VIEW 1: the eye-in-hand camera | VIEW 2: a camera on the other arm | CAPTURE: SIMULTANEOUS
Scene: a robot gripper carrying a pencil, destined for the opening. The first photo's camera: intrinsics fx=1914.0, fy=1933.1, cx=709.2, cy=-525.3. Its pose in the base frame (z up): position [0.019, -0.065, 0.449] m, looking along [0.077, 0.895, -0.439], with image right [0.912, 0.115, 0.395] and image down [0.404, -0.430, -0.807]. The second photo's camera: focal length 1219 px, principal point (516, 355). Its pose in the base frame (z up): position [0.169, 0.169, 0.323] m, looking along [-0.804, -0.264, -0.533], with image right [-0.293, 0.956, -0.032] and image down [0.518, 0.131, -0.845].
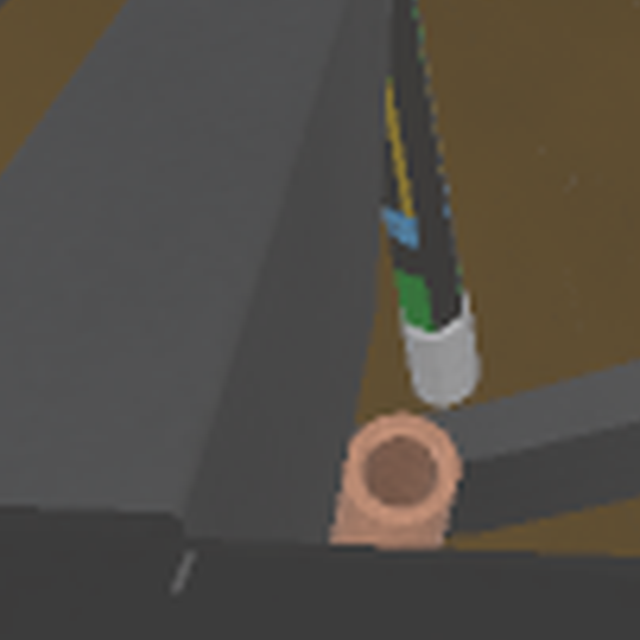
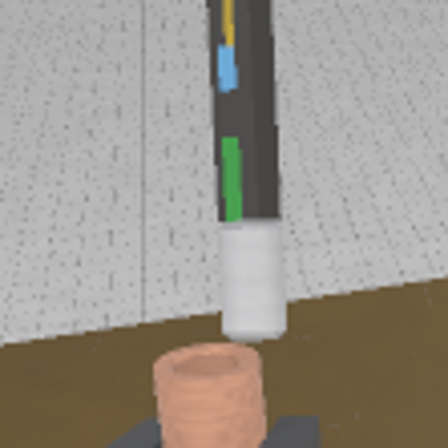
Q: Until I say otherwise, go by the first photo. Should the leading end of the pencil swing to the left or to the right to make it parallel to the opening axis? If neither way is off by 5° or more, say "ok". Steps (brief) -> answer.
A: Leading end at (446, 379)
50 mm back along its center line: (399, 104)
If it were straight, that would be at (511, 95)
The difference has a component of 107.4 px to the left
At about 9.11 px/mm, that's 107.4 / 9.11 = 11.8 mm
Its rear end leans asin(11.8 / 50) = 14° that way, so its leading end points to the right
So: left

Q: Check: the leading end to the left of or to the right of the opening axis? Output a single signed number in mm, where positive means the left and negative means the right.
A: -3.0

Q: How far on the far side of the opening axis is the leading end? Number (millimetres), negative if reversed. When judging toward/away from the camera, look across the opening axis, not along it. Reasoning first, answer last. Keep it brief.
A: The first photo: leading end at (446, 379), opening at (401, 467)
The second photo: leading end at (255, 338), opening at (206, 361)
Let g be the gap along the axis, d the offset away from the first photo's camera, and s the offset to the right in the first photo
s ≈ 3.0 mm
In the first photo it looks 10.3 mm out along the axis: 0.54 g + 0.84 d - 0.01 s = 10.3
In the second photo it looks 2.2 mm out along the axis: 0.94 g - 0.17 d - 0.3 s = 2.2
Solving: g = 4.9 mm, d = 9.1 mm
So: +9.1
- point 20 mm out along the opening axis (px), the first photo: (424, 363)
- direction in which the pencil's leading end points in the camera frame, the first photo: [0.03, 0.84, 0.53]
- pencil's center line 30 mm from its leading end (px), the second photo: (243, 98)
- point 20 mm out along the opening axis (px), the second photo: (188, 214)
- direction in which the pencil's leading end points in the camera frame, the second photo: [0.02, 0.99, 0.12]
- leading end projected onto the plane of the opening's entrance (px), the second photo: (259, 374)
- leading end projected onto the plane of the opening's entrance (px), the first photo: (441, 404)
